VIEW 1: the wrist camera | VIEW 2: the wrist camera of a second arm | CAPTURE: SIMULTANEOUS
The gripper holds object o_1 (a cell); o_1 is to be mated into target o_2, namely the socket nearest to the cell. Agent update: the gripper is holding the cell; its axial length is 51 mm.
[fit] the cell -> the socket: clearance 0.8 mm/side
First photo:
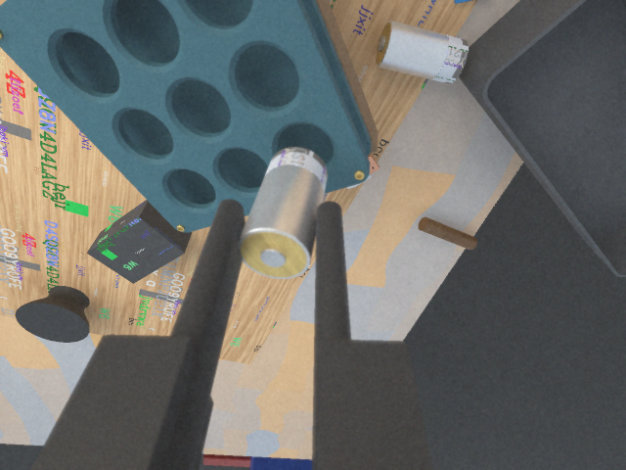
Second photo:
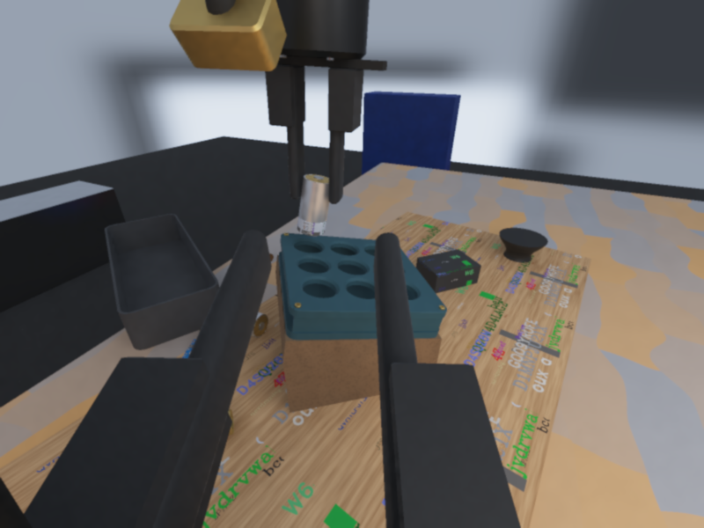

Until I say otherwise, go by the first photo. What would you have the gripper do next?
It's lined up and straight, so guide it straight in.

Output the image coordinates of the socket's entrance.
(304, 152)

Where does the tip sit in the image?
(298, 172)

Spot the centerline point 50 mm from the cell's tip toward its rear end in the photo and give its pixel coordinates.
(273, 256)

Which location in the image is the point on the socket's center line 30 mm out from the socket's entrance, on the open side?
(292, 192)

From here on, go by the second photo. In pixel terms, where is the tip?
(310, 230)

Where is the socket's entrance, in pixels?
(308, 245)

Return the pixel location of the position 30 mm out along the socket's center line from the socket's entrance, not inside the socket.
(312, 216)

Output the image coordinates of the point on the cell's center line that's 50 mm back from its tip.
(318, 178)

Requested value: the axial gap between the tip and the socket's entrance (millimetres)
16 mm

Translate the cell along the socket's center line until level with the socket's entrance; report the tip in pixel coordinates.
(308, 245)

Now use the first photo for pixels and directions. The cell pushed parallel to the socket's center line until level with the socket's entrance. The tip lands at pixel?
(304, 152)
